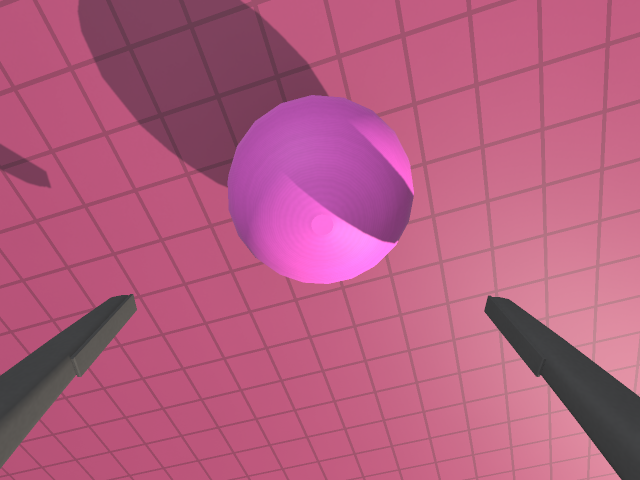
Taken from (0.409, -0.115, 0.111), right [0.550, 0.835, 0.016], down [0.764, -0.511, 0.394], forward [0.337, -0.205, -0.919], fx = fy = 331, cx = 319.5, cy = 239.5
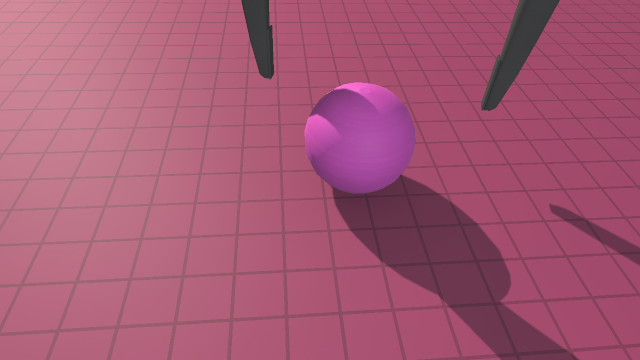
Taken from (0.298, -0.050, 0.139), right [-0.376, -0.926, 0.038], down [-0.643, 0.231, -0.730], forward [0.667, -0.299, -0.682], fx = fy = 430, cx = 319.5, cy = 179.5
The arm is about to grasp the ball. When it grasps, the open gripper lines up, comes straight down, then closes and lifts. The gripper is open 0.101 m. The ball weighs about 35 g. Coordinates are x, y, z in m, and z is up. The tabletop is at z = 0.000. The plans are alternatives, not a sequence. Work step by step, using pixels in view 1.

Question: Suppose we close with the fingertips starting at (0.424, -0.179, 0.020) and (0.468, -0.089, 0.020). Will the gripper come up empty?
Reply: Open fingertips: (165, 267) and (498, 228)
Their height above the table: 0.020 m
Way in: clear.
The fingers overlap it by 0.022 m from their tips.
They meet a corner or a slope.
That's too steep for friction to hold.
Answer: Yes

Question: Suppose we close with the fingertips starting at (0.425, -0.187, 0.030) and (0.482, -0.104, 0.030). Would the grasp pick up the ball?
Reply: Open fingertips: (135, 301) and (485, 303)
Their height above the table: 0.030 m
Way in: clear.
Between the pads: nothing. They close 0.005 m to the side of it.
Answer: No
